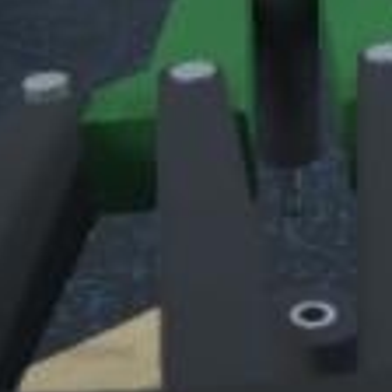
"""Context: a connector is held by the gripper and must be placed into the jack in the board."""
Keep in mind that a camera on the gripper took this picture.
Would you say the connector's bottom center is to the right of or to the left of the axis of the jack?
Left
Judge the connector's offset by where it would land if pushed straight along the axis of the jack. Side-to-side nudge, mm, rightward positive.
2 mm
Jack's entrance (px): (312, 314)
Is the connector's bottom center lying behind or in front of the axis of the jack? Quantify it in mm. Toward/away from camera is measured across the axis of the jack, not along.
10 mm behind
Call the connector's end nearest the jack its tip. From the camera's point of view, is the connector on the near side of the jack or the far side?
The far side.
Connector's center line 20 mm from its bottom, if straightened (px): (288, 115)
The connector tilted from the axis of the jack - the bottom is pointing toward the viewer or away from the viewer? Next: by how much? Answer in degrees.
1.8 degrees away
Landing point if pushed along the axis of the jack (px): (295, 279)
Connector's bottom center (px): (293, 235)
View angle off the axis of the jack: 56.7 degrees
